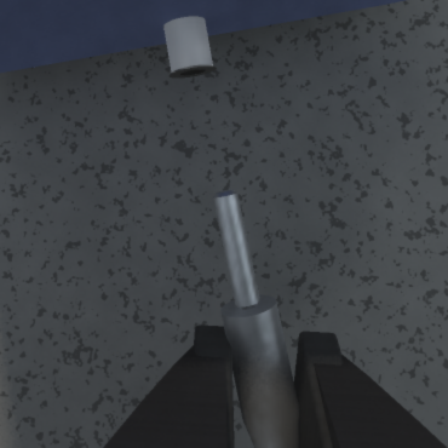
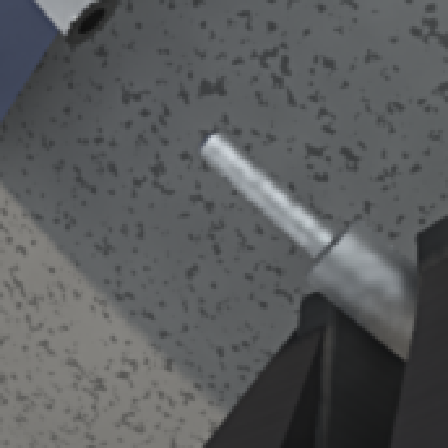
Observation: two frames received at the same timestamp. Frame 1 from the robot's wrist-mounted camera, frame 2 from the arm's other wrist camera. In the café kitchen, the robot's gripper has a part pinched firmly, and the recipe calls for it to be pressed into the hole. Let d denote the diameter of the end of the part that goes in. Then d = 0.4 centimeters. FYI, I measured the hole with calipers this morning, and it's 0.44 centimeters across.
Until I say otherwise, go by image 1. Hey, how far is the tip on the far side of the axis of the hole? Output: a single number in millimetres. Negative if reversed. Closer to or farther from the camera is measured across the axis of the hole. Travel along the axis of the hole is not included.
-2.2
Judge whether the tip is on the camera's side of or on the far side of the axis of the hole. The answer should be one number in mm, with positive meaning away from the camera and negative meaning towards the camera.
-2.2
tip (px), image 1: (224, 191)
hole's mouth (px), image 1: (192, 72)
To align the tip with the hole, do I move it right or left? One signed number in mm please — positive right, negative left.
-1.8
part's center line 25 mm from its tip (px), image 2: (380, 288)
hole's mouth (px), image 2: (91, 21)
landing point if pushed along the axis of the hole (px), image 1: (202, 68)
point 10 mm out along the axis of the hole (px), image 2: (145, 79)
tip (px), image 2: (207, 138)
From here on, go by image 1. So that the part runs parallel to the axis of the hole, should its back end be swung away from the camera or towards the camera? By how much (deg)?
towards, 1 degree
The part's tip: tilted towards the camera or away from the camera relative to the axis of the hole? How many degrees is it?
towards, 1 degree
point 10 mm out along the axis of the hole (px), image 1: (202, 129)
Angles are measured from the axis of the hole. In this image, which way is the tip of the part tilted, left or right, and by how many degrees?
Left, 2 degrees
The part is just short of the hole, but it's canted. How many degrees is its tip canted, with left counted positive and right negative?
+2°
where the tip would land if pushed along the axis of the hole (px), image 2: (87, 12)
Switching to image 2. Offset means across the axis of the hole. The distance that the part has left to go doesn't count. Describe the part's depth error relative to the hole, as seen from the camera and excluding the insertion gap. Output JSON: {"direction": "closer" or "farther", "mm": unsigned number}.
{"direction": "closer", "mm": 2.8}
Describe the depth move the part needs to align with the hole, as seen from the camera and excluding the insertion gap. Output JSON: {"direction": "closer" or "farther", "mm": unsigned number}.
{"direction": "farther", "mm": 2.8}
